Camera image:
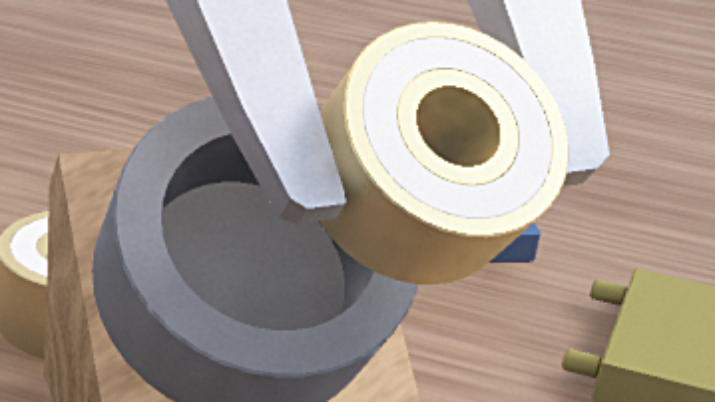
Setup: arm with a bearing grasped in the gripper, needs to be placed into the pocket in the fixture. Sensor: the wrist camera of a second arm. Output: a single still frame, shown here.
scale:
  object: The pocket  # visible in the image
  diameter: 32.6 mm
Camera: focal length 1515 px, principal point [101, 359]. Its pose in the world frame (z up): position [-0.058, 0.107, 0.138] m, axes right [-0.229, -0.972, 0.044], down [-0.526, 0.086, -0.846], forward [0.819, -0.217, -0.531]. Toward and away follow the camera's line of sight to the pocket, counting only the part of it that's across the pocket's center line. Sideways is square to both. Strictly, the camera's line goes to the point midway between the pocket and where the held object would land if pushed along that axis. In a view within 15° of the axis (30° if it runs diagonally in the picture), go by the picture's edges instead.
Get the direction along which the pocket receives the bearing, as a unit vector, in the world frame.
[0.58, 0.00, -0.81]

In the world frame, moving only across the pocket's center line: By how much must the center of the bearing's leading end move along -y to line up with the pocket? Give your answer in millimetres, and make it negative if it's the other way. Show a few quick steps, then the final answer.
Move right ≈ -12.7 mm, along [-0.54, -0.75, -0.39]
Move farther from the camera ≈ -10.9 mm, along [0.61, -0.66, 0.44]
y: -12.7 × -0.75 + -10.9 × -0.66 = 16.7 mm
Answer: -16.7

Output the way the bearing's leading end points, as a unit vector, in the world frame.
[0.61, 0.06, -0.79]

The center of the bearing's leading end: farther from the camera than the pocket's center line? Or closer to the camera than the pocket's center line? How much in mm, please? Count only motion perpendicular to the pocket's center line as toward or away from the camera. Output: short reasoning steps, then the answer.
Leading end at [408, 180], pocket at [270, 228]
Gap along the axis ≈ 12.4 mm
Pushed straight in, it lands at [379, 221]
Its miss has a component of 63.2 px farther from the camera
Scale that way ≈ 5.78 px/mm
Offset = 63.2 / 5.78 = 10.9 mm
Answer: Farther, 10.9 mm

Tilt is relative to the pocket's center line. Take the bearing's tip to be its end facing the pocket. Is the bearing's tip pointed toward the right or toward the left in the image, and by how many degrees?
Toward the left, 4°

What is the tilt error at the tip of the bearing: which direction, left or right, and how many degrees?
Left, 4°
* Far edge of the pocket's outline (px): [322, 150]
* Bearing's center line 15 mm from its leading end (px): [456, 128]
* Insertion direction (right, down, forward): [-0.17, 0.38, 0.91]
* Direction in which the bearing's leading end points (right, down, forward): [-0.23, 0.35, 0.91]
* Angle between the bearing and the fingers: 93°
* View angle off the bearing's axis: 37°
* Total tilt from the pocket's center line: 4°
